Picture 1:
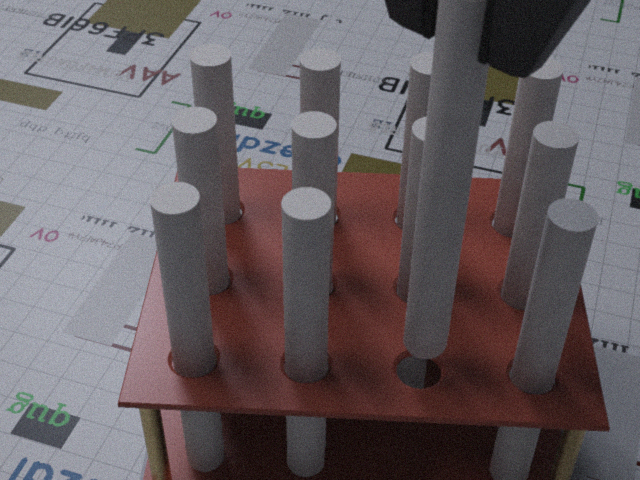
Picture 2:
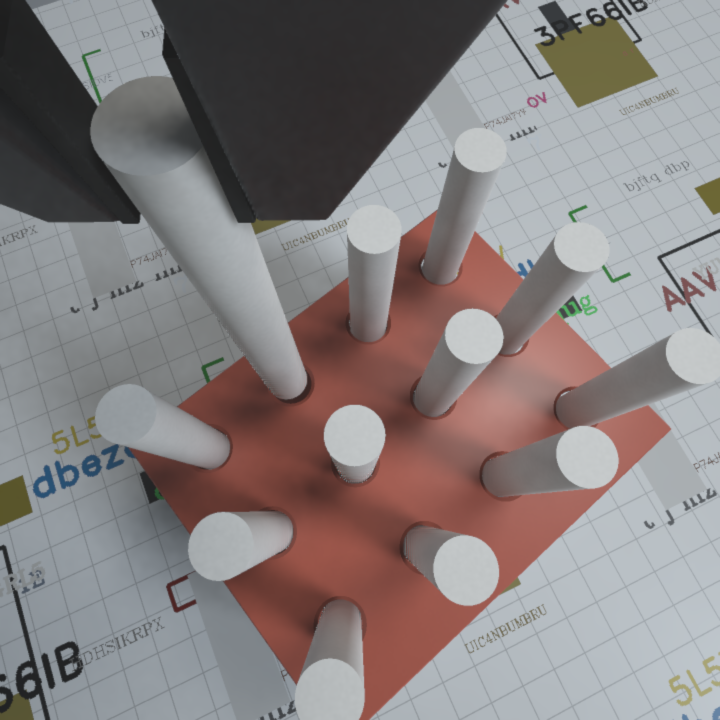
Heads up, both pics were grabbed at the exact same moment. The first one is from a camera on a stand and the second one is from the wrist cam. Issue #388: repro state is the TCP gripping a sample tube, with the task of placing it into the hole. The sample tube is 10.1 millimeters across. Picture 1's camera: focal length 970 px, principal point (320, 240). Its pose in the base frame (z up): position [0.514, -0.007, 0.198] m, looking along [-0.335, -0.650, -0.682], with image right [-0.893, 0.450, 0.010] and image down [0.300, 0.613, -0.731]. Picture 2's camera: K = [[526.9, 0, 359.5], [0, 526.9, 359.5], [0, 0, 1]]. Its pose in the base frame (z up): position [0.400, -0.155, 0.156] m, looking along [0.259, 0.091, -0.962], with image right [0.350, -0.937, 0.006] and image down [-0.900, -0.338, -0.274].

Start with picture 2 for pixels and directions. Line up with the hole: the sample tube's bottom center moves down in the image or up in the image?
Up
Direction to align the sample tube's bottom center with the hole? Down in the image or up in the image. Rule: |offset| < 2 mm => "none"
none
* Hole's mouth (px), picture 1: (419, 368)
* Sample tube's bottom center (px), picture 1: (424, 344)
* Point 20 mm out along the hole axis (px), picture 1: (426, 311)
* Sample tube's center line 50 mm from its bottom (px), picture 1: (446, 177)
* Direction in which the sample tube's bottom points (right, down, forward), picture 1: [-0.01, 0.73, 0.68]
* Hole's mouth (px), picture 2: (291, 383)
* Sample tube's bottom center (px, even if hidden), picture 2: (287, 380)
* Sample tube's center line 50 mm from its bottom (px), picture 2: (247, 306)
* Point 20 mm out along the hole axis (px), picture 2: (280, 363)
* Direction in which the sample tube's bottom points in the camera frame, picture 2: [-0.01, 0.27, 0.96]
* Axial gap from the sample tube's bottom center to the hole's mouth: 8 mm
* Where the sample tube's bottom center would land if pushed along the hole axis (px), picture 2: (291, 387)
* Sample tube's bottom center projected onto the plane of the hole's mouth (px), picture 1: (421, 365)
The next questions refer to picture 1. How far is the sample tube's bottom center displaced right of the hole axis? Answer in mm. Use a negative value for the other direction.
1
